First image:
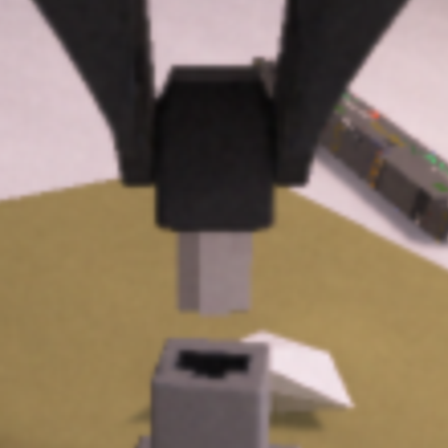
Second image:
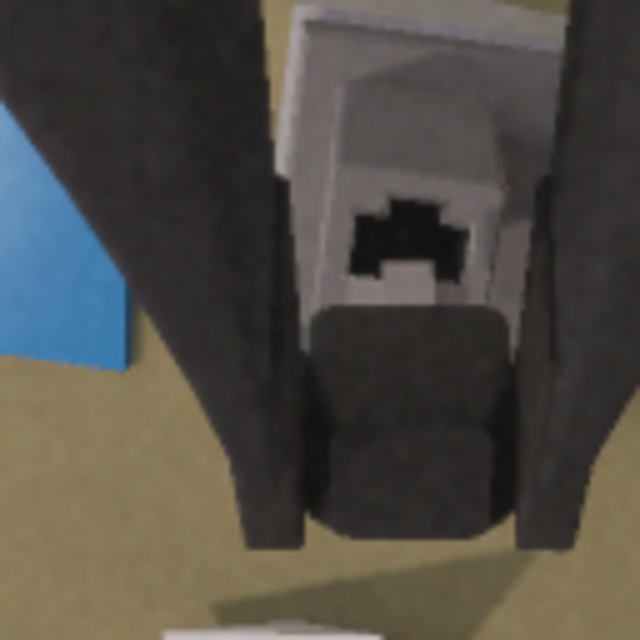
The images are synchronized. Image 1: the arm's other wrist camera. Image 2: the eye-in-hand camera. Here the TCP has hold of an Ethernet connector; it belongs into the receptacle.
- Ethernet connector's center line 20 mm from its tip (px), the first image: (214, 185)

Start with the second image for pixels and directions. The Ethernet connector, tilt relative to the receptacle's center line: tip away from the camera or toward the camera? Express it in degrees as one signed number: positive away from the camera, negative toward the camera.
0
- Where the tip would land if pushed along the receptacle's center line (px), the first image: (213, 353)
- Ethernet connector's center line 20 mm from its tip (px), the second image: (408, 395)

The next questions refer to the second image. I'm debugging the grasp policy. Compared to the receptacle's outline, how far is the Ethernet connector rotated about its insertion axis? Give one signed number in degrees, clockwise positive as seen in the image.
-8°

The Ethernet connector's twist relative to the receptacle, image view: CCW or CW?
CCW
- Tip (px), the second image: (407, 313)

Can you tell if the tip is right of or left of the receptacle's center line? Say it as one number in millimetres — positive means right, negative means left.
-0.3
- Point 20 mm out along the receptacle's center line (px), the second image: (410, 326)

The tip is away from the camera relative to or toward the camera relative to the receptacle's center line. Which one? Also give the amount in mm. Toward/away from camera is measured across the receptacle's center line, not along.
3.1 mm away

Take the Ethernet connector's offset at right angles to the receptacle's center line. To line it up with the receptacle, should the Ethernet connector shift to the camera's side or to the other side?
the camera's side
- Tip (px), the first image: (214, 302)
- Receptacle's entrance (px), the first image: (212, 362)
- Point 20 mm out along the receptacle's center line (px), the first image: (213, 248)
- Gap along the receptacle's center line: 9.3 mm
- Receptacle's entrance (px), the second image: (408, 251)
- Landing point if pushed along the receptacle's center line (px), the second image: (406, 279)
